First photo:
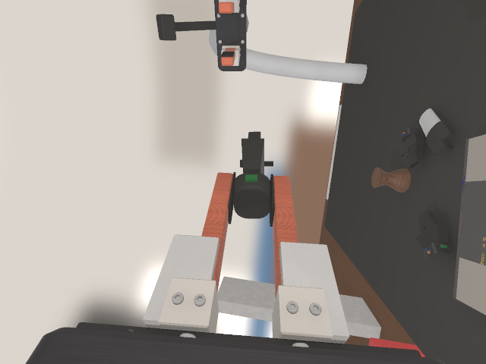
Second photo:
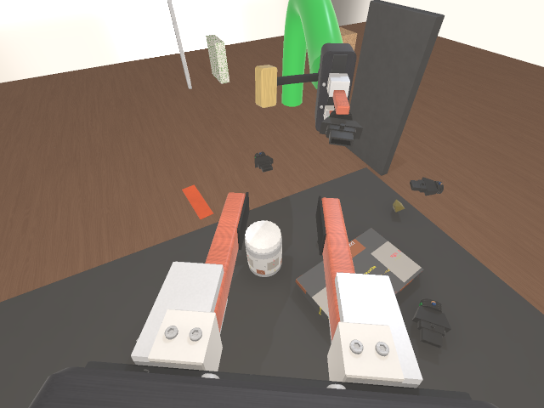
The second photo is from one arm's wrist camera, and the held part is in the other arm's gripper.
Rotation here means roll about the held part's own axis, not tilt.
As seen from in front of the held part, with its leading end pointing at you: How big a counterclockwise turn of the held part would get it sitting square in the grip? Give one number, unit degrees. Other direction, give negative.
4
